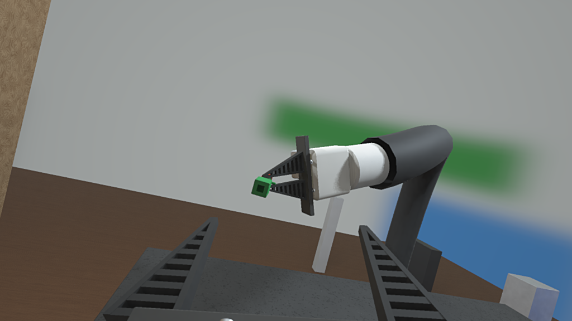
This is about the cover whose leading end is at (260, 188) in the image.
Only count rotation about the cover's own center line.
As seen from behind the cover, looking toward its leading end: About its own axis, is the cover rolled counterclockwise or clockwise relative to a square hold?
counterclockwise
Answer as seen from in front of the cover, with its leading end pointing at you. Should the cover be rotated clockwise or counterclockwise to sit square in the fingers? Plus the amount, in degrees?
21° counterclockwise
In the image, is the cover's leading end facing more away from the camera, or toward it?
toward
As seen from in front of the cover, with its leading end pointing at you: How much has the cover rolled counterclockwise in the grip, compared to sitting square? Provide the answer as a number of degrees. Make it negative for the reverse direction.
-21
